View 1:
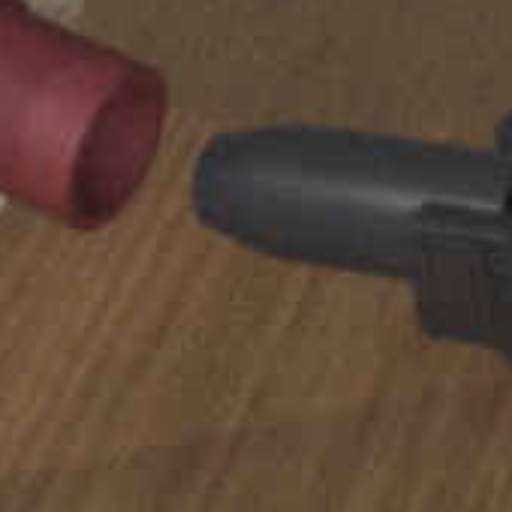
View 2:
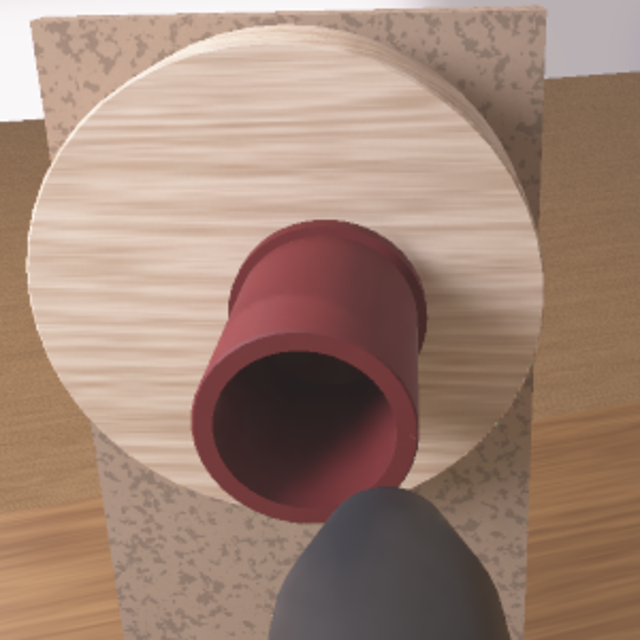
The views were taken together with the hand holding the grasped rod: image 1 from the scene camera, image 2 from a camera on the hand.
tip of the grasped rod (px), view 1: [217, 180]
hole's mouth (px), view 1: [118, 150]
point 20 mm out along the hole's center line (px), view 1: [202, 189]
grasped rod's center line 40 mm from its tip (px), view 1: [394, 207]
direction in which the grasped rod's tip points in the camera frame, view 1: [-0.77, -0.11, 0.63]
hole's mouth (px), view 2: [304, 432]
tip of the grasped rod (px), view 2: [387, 555]
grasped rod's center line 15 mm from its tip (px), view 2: [388, 624]
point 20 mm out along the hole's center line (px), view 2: [283, 531]
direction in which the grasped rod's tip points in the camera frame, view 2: [0.01, 0.01, 1.00]
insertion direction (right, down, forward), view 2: [0.05, -0.28, 0.96]
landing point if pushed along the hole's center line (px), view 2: [389, 474]
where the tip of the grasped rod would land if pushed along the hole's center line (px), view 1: [151, 150]
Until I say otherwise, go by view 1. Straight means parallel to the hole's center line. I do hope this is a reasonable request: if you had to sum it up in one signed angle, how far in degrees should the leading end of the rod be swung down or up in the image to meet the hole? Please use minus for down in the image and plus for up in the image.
+14°
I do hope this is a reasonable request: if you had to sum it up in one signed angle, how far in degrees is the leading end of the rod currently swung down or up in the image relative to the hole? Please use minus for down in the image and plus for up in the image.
-14°
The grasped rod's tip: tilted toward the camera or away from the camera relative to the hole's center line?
away
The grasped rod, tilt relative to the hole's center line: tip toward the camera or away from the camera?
away
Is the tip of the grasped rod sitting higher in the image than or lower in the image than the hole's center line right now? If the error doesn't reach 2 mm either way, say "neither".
higher
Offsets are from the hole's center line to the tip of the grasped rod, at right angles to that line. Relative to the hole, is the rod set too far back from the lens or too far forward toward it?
Too far back from the lens, 15.4 mm.
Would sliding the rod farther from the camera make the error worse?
Yes
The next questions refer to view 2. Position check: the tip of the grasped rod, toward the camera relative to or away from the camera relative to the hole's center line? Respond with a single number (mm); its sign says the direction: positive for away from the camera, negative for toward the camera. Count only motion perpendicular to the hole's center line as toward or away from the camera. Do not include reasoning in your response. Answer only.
6.1
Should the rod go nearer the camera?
Yes
